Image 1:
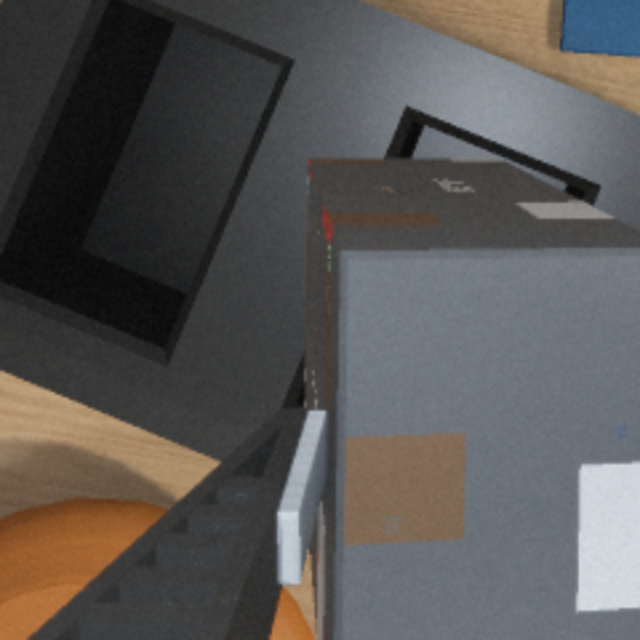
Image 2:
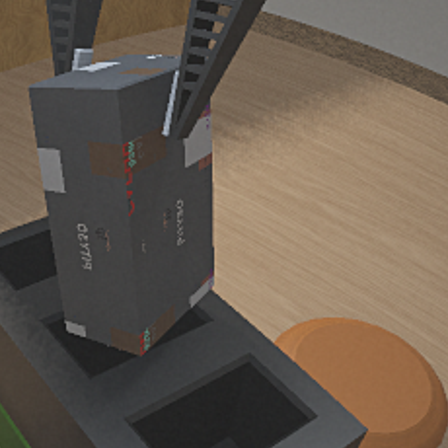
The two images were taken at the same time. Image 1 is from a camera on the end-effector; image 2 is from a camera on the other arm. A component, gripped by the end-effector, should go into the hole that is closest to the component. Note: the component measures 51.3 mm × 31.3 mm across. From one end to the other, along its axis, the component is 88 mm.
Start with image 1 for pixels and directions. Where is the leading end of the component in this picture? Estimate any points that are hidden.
x=403, y=315
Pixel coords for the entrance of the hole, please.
x=441, y=298
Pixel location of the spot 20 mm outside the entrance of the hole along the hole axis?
x=435, y=317
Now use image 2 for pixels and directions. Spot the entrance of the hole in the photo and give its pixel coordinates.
x=127, y=319
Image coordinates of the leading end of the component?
x=143, y=308
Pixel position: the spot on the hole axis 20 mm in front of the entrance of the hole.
x=129, y=278
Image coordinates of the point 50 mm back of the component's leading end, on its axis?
x=133, y=180
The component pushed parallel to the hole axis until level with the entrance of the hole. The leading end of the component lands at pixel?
x=142, y=323
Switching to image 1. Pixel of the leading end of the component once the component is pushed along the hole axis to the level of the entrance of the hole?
x=406, y=308
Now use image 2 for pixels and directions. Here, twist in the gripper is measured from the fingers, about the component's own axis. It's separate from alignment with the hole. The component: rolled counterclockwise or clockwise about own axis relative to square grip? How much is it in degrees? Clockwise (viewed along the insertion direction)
0°
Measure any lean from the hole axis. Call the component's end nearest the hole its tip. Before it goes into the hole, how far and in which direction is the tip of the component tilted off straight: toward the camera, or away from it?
9° toward the camera
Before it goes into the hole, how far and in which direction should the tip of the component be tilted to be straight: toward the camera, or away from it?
9° away from the camera
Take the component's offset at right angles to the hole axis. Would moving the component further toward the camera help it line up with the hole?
No
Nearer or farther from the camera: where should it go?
farther
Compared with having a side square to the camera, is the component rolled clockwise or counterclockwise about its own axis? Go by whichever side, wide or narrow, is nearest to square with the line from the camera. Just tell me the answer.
clockwise
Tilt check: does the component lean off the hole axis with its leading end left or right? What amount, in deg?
right, 7°
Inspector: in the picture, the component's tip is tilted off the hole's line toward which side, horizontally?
Right
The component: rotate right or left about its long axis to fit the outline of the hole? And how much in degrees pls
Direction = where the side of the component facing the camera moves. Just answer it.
left, 22°
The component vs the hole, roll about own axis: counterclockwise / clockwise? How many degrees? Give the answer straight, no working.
counterclockwise, 22°
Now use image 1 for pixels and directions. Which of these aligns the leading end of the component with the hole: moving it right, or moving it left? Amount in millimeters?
right, 5.9 mm
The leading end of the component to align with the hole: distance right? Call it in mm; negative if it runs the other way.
5.9
